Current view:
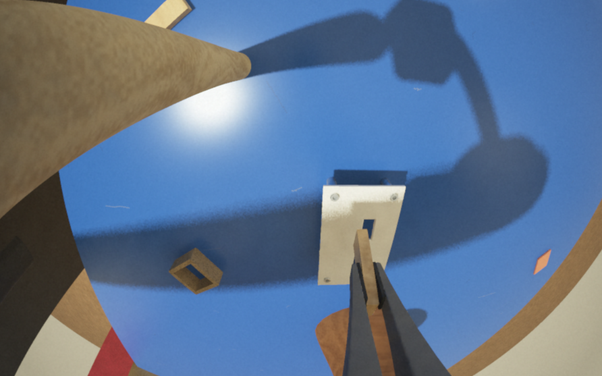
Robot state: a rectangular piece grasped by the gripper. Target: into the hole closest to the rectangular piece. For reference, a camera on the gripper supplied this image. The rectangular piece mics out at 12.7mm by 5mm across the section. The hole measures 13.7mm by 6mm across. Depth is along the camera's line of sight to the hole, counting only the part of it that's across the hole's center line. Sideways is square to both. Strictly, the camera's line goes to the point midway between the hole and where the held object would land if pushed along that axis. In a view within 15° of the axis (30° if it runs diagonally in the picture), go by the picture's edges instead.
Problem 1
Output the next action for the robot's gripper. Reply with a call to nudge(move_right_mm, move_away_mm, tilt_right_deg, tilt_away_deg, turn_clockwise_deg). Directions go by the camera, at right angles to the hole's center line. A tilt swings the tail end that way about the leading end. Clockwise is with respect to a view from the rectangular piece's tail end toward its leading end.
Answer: nudge(4.8, 3.8, 6, -11, 1)
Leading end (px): [359, 237]
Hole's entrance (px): [367, 230]
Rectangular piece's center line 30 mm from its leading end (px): [367, 291]
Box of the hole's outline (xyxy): [360, 219, 375, 240]
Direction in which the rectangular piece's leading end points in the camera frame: [0.04, -0.62, 0.79]
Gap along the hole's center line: 7.6 mm
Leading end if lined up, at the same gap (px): [370, 239]
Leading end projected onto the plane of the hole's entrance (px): [357, 228]
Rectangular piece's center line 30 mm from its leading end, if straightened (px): [372, 283]
